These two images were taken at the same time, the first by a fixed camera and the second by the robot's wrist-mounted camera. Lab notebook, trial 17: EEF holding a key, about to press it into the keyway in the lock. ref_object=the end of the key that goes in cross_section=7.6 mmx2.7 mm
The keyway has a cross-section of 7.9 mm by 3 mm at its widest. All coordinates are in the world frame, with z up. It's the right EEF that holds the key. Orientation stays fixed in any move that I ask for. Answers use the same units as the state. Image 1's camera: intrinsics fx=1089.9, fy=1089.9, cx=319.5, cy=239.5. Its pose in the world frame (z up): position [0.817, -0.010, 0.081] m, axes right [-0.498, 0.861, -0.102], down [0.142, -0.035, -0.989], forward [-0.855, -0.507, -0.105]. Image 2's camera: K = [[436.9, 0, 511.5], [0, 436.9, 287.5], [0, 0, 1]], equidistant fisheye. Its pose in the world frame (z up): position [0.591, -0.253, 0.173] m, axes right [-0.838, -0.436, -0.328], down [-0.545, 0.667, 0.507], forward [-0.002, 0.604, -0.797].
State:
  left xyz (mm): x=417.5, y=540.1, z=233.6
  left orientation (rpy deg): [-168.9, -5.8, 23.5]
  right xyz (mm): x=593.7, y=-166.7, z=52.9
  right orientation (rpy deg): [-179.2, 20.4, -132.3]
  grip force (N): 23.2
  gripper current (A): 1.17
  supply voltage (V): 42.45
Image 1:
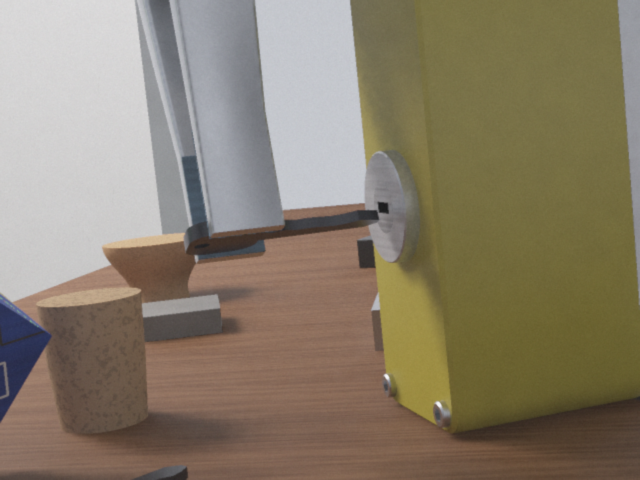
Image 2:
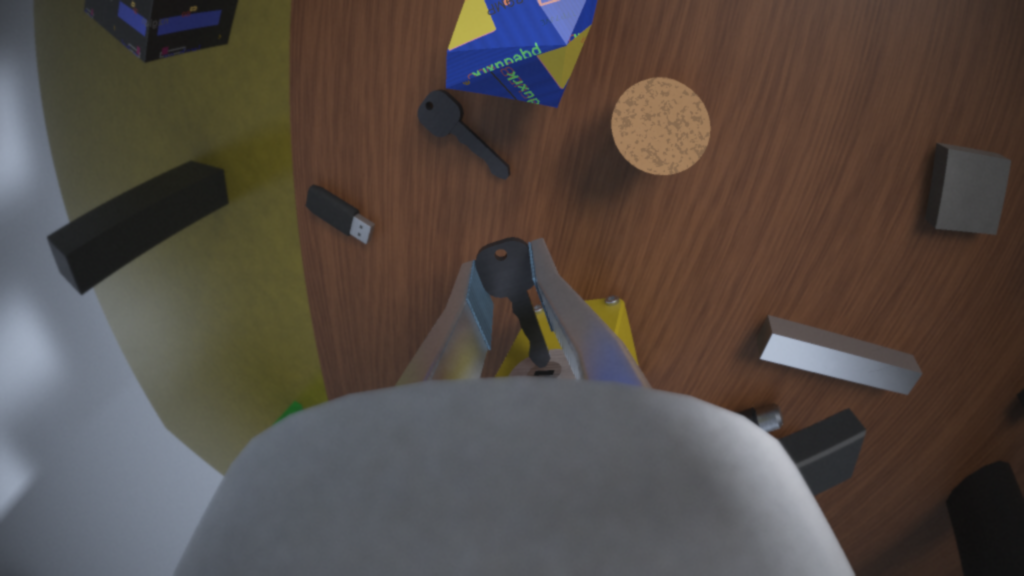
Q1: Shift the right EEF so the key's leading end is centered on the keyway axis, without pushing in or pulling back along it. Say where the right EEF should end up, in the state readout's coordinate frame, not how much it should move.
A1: x=593.4, y=-167.0, z=54.9
